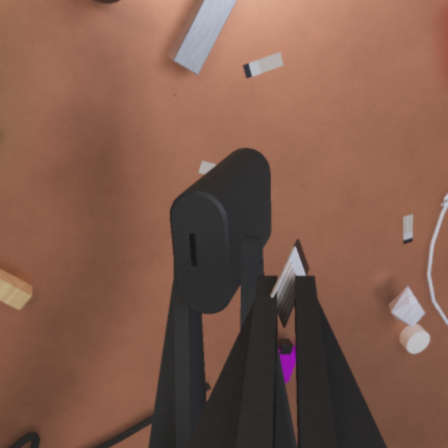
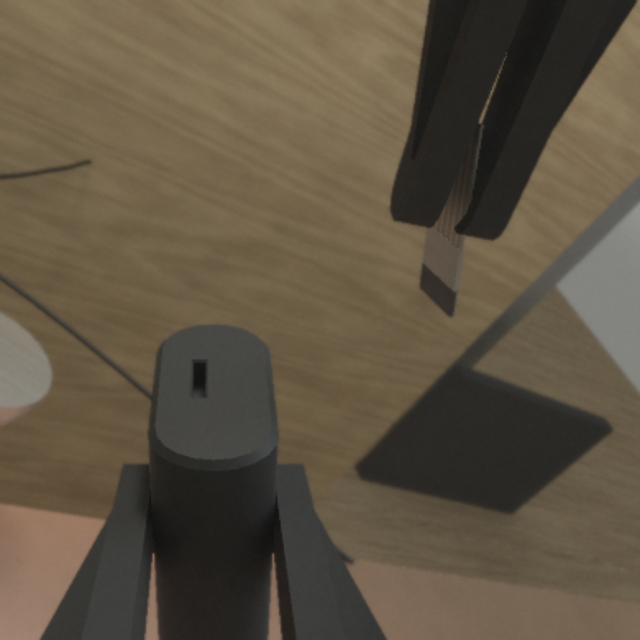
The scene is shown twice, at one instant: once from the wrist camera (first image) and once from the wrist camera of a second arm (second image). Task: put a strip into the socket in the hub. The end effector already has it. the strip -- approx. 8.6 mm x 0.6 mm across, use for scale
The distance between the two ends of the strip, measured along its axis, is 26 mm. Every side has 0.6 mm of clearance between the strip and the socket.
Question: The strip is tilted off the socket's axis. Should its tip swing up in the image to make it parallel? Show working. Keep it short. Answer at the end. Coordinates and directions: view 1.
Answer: Tip at [303, 254]
20 mm back along its center line: [284, 296]
If it were straight, that would be at [287, 290]
The difference has a component of 7.1 px down in the image
At about 4.05 px/mm, that's 7.1 / 4.05 = 1.8 mm
Its back end leans asin(1.8 / 20) = 5° that way, so its tip points up in the image
So: No
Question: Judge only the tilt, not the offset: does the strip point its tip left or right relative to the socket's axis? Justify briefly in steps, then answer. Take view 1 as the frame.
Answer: Tip at [303, 254]
20 mm back along its center line: [284, 296]
If it were straight, that would be at [287, 290]
The difference has a component of 2.9 px left
At about 4.49 px/mm, that's 2.9 / 4.49 = 0.6 mm
Its back end leans asin(0.6 / 20) = 2° that way, so its tip points right
So: Right
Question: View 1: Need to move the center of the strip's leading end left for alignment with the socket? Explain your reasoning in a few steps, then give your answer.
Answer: Tip at [303, 254], socket at [192, 250]
Gap along the axis ≈ 8.9 mm
Pushed straight in, it lands at [309, 240]
Its miss has a component of 117.1 px right
Scale that way ≈ 3.58 px/mm
Offset = 117.1 / 3.58 = 32.7 mm
So: Yes
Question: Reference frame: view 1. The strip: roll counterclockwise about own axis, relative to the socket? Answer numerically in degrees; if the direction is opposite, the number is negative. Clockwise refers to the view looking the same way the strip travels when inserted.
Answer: 18
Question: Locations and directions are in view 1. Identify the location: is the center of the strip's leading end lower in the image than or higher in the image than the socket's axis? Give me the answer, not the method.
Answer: Higher
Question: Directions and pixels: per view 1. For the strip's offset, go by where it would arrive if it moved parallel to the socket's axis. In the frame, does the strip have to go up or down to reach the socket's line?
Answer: It has to go down in the frame.
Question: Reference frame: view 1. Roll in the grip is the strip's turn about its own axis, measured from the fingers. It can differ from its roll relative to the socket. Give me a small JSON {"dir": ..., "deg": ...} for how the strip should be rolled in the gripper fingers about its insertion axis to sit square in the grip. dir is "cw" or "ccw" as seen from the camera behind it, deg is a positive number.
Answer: {"dir": "cw", "deg": 19}
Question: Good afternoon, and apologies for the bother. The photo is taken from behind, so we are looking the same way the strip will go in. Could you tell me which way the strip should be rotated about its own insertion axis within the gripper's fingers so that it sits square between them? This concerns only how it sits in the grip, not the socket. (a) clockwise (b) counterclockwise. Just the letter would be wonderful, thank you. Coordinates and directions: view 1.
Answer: a
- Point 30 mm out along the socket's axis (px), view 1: [148, 300]
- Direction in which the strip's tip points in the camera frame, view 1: [0.24, -0.49, 0.84]
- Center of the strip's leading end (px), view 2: [435, 301]
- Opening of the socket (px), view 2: [198, 377]
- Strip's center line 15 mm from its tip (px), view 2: [450, 199]
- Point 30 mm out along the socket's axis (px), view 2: [196, 161]
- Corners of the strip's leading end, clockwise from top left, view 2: [418, 287], [422, 286], [453, 316], [449, 317]
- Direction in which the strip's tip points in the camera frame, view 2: [0.03, 0.77, 0.64]
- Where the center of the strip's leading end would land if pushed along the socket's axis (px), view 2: [426, 358]
